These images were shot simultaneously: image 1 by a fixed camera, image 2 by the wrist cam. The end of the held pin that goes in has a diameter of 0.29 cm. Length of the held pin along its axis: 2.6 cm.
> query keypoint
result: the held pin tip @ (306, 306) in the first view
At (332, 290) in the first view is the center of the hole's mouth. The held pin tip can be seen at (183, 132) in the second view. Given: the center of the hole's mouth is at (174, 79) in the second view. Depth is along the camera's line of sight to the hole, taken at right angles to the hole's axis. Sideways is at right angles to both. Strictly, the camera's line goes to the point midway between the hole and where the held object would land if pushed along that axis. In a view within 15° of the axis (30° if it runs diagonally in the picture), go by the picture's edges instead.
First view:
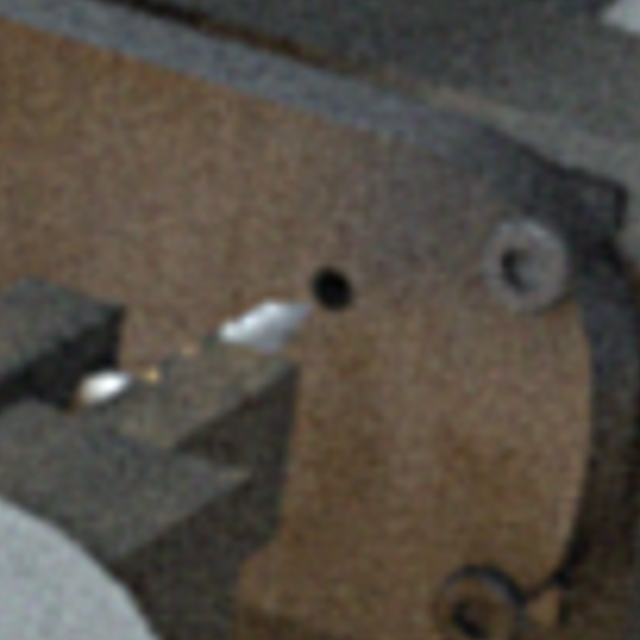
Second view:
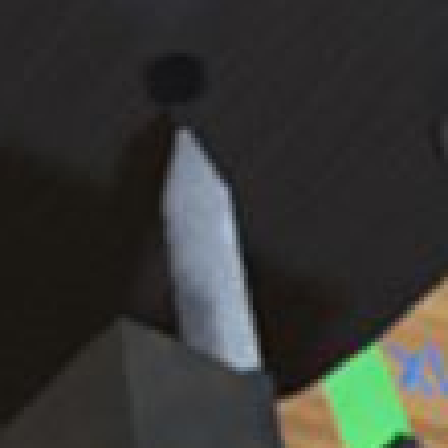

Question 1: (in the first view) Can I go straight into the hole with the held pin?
Yes. It's lined up and straight, so guide it straight in.

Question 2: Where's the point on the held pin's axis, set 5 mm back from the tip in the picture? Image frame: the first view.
(270, 328)

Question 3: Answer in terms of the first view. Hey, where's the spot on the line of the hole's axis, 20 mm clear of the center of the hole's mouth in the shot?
(187, 379)

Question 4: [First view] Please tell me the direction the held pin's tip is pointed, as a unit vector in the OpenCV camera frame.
[0.46, -0.32, 0.83]

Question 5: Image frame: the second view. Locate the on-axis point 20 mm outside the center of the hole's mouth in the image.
(231, 410)

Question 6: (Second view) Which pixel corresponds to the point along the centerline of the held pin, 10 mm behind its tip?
(210, 294)

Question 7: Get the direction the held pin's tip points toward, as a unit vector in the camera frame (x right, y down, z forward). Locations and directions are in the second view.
[-0.04, -0.68, 0.73]

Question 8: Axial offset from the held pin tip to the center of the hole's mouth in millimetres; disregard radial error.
3.6 mm

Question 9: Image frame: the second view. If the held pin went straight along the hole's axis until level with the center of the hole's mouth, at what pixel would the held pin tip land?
(174, 80)

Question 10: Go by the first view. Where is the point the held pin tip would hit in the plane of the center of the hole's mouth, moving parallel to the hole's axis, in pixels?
(332, 290)
